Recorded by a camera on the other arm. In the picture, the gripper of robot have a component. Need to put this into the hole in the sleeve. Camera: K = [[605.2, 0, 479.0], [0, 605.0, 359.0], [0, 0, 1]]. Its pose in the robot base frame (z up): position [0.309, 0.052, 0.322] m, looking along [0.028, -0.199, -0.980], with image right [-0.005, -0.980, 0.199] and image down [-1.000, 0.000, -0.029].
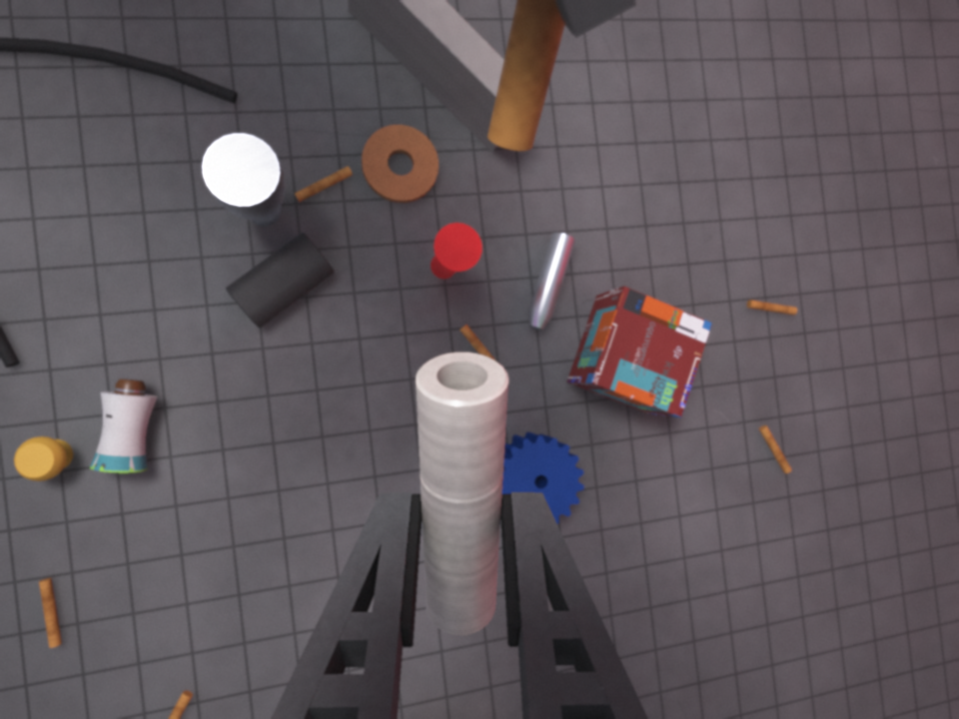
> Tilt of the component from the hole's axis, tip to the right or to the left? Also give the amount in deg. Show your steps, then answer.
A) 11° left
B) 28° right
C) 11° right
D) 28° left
Tip at (510, 141)
10 mm back along its center line: (534, 38)
If it were straight, that would be at (515, 34)
The difference has a component of 19.3 px to the right
At about 10.41 px/mm, that's 19.3 / 10.41 = 1.9 mm
Its tail end leans asin(1.9 / 10) = 11° that way, so its tip points to the left
Answer: A

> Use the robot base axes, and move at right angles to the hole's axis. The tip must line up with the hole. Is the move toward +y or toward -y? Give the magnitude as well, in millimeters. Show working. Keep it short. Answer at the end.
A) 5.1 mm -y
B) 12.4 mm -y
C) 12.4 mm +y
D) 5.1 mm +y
Move to the right ≈ -4.8 mm, along [-0.03, -0.98, 0.20]
Move away from the viewer ≈ -2.0 mm, along [0.57, -0.18, -0.80]
y: -4.8 × -0.98 + -2.0 × -0.18 = 5.1 mm
Answer: D

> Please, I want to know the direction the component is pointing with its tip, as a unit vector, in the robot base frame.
[-0.73, 0.08, -0.67]

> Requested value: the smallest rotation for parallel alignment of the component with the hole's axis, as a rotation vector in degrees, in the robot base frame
[-6, 8, 7]

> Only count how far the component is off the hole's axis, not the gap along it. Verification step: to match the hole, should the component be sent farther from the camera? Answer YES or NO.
NO

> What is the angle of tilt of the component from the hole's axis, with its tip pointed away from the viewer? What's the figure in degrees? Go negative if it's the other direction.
7
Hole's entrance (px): (462, 375)
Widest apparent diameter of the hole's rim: 51 px
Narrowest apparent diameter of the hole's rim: 29 px
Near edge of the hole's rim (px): (461, 390)
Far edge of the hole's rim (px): (463, 361)
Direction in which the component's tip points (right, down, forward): [-0.20, 0.75, 0.63]
